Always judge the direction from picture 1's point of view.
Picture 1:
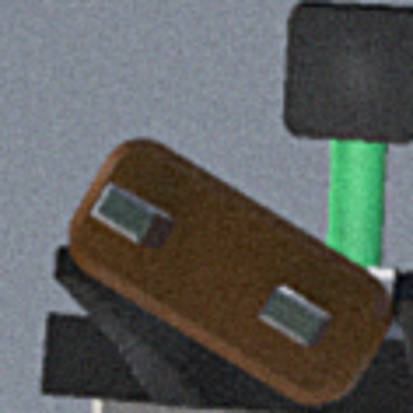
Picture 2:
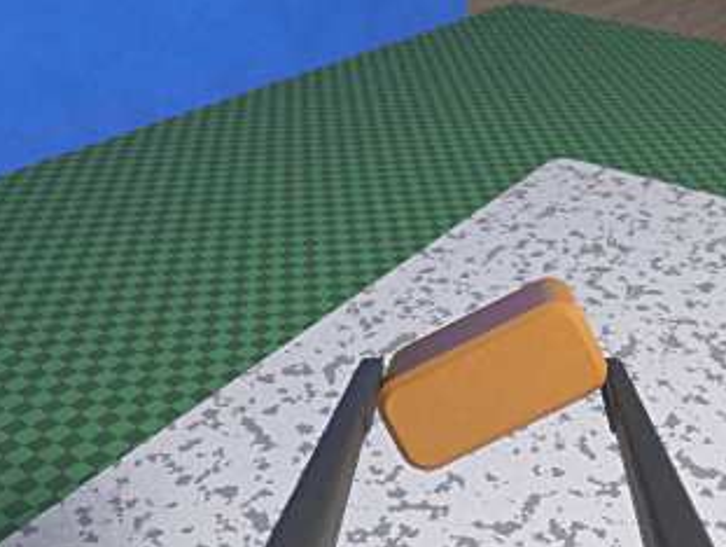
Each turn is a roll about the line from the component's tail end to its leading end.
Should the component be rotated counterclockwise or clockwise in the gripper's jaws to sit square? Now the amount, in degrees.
27.0° counterclockwise
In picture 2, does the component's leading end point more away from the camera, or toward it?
Away
